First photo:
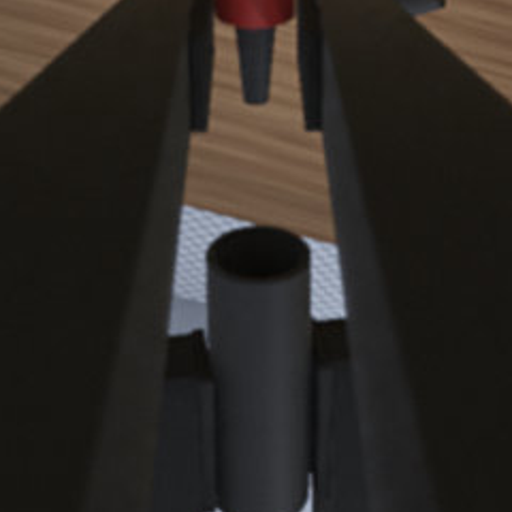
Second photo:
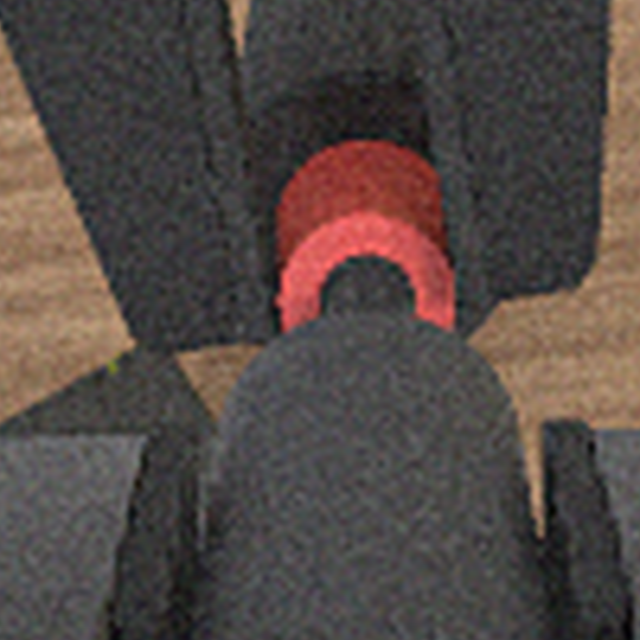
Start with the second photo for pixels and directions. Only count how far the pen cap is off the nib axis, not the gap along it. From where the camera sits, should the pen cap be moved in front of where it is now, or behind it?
behind
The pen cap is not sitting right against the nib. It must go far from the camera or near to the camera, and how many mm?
Far from the camera, by 1.4 mm.
